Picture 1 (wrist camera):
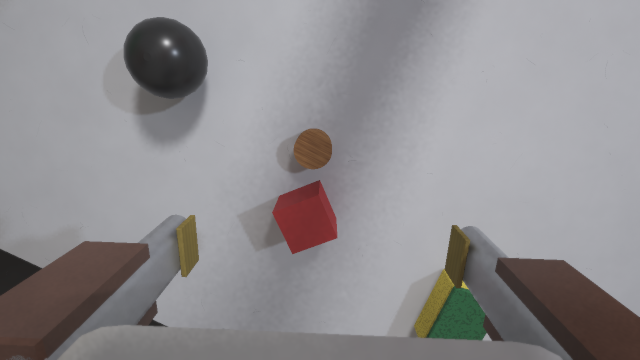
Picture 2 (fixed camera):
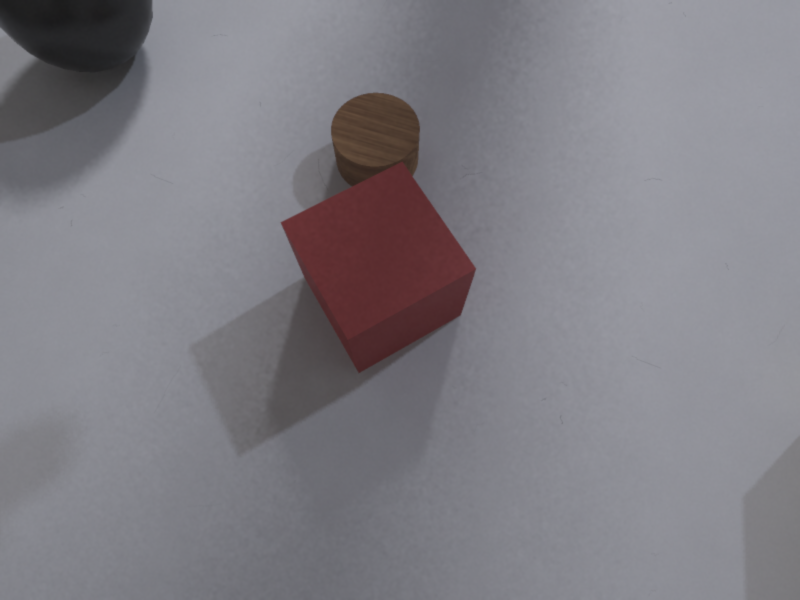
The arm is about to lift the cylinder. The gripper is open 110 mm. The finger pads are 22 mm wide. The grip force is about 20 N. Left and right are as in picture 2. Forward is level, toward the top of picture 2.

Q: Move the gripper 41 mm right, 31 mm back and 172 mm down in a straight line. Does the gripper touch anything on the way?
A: Yes
